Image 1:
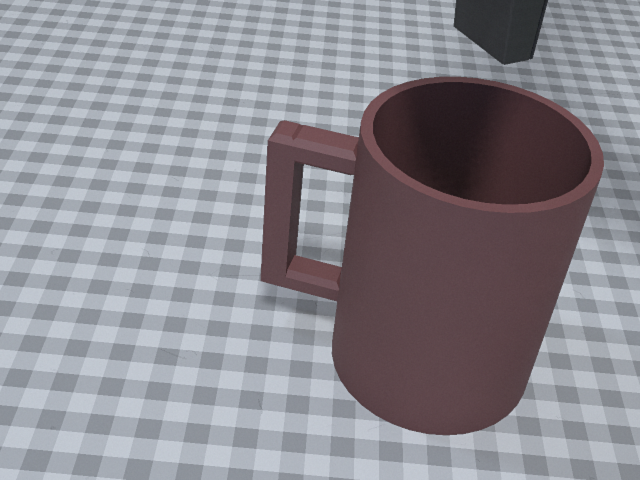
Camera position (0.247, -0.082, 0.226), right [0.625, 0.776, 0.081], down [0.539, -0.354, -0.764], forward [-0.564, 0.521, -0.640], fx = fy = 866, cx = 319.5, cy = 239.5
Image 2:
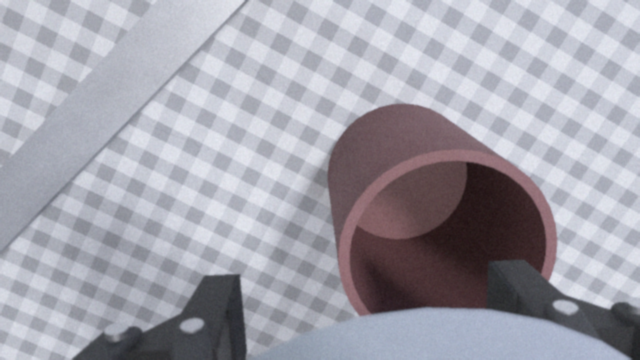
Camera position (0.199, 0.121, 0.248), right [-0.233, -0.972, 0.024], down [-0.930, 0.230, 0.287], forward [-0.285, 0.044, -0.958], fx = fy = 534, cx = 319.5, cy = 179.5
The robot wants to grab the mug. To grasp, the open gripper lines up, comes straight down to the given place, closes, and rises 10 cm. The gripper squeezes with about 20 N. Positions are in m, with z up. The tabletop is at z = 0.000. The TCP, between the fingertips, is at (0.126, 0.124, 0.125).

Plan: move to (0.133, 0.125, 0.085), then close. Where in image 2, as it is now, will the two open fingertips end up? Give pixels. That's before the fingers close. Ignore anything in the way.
(249, 232) and (441, 223)

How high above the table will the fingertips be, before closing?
0.085 m

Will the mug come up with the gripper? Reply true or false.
true

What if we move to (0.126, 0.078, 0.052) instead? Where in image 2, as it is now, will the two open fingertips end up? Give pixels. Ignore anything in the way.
(379, 187) and (541, 180)

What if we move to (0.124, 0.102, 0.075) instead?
(321, 229) and (501, 220)
